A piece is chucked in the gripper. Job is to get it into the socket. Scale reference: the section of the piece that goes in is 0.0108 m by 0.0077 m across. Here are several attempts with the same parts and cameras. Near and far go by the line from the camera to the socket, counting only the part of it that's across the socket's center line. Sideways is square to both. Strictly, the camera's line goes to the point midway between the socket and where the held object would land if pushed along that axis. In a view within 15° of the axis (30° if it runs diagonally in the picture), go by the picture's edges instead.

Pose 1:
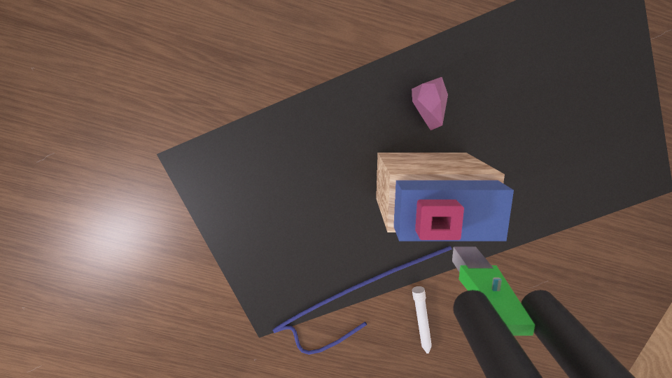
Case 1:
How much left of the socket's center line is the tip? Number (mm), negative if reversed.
0.0

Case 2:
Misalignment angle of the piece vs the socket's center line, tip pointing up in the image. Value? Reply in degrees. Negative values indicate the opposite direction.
0

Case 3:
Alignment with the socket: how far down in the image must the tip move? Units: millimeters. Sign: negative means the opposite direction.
0.0
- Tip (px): (463, 253)

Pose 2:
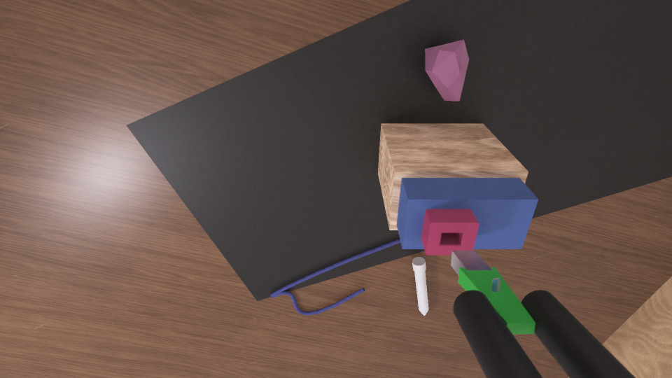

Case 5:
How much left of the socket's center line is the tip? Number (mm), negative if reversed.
-1.1

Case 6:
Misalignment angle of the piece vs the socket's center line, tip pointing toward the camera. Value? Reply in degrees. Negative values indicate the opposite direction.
-15

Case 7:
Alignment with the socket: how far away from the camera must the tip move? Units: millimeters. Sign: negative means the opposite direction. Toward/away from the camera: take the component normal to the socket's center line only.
-1.6
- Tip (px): (462, 257)

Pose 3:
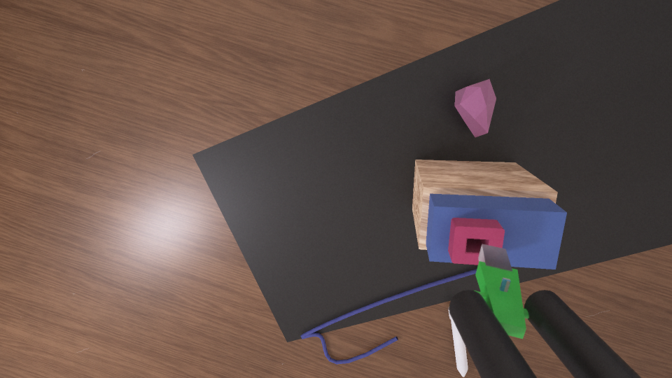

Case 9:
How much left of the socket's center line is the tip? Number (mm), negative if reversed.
-4.6

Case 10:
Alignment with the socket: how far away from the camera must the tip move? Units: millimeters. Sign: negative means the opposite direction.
+1.8
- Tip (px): (491, 252)

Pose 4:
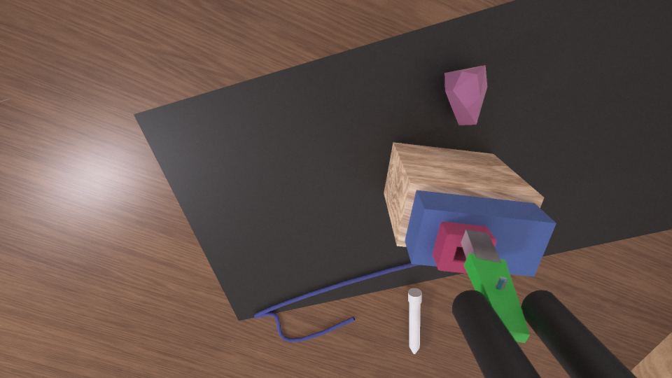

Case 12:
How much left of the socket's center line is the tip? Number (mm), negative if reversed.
-7.3

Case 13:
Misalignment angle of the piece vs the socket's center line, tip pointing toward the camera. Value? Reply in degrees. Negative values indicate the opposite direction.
+1

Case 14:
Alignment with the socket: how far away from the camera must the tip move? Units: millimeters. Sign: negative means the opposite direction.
+8.4
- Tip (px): (474, 237)

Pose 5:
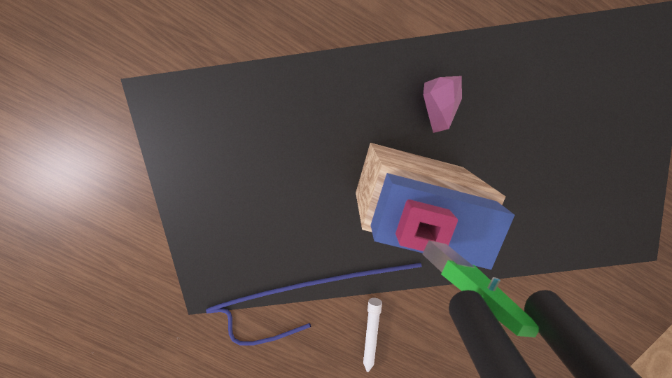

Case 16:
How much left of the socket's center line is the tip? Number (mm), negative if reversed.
+1.8

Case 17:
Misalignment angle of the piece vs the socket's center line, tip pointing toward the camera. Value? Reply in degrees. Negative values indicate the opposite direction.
+15

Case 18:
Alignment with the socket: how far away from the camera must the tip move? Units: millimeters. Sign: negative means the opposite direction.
-3.3
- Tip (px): (433, 248)

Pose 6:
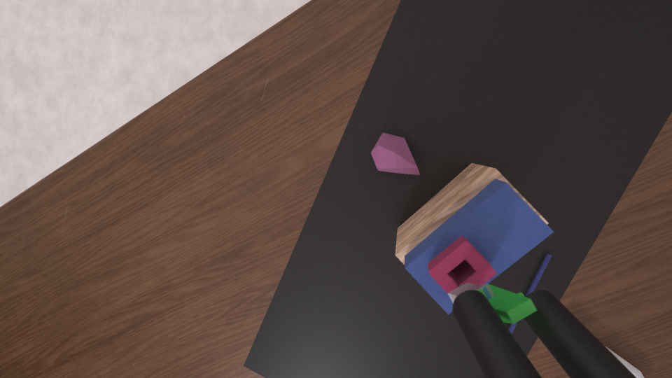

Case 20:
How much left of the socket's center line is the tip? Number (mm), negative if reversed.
+4.7

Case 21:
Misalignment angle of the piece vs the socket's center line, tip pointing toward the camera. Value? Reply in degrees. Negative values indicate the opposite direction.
-12

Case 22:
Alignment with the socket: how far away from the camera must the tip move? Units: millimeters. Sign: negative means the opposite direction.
-9.4
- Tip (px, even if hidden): (460, 295)

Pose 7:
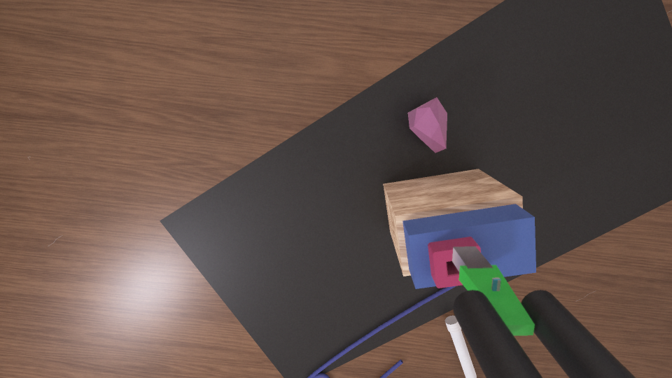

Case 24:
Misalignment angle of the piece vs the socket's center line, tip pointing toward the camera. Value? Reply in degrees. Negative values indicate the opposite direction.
+2

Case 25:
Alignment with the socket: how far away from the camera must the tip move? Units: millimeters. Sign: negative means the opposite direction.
+12.7
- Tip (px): (463, 253)

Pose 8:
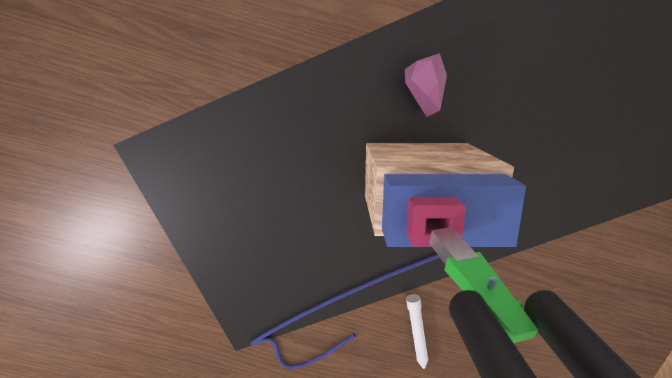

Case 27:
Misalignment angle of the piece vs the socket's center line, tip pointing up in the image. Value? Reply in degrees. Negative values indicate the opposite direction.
+15

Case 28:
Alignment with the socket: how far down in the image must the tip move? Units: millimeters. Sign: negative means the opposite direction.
-2.3
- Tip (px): (440, 234)
